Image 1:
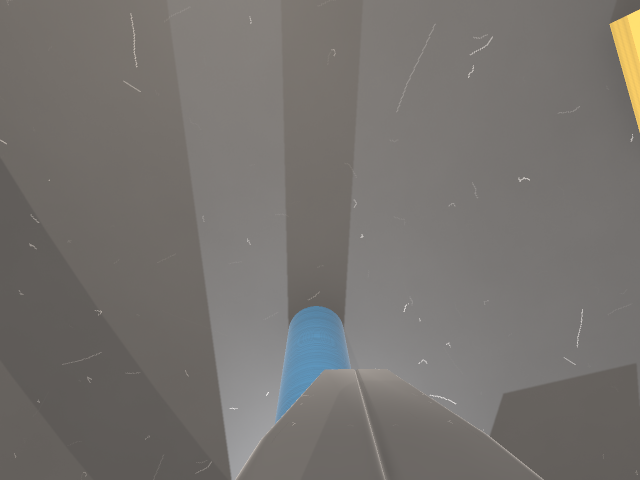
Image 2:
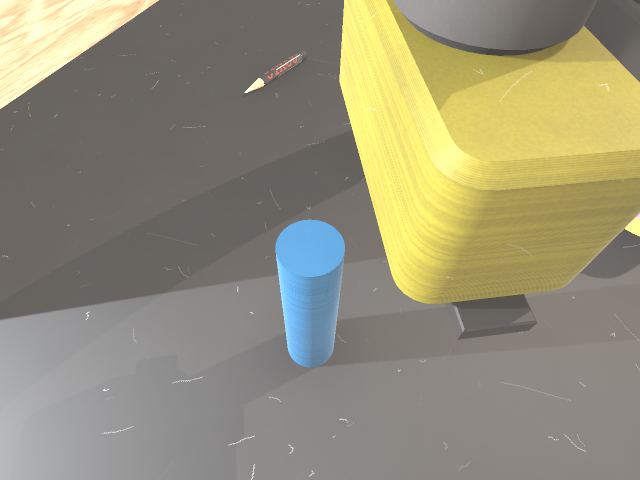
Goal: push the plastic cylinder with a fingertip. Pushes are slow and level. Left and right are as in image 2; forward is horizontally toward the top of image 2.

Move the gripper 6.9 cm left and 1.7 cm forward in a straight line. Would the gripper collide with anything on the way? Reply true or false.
true
